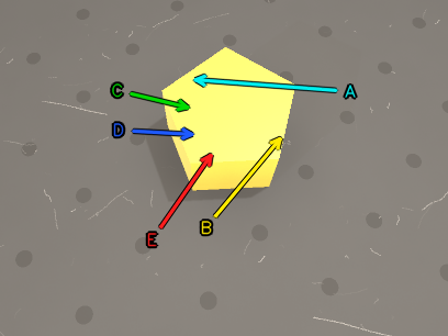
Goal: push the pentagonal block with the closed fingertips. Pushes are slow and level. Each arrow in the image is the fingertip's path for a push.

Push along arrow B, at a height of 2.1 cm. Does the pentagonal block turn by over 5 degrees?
Yes
